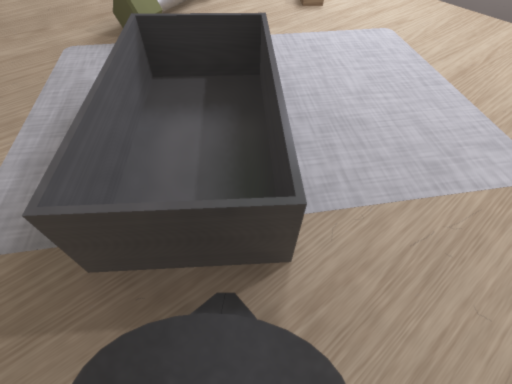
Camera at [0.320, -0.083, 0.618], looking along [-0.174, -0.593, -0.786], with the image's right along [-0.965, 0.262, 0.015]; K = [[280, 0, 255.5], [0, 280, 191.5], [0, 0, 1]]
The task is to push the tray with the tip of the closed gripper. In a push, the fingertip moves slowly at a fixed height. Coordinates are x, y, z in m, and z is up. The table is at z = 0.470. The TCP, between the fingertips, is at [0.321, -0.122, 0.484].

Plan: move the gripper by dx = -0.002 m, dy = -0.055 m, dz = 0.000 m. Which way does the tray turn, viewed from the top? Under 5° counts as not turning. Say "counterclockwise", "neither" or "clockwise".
neither

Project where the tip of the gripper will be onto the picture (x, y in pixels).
[210, 211]

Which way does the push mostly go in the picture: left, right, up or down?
up

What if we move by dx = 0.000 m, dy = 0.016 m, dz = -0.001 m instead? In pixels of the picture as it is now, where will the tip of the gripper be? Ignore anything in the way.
[233, 345]

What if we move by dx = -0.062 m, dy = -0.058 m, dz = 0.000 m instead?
[305, 187]
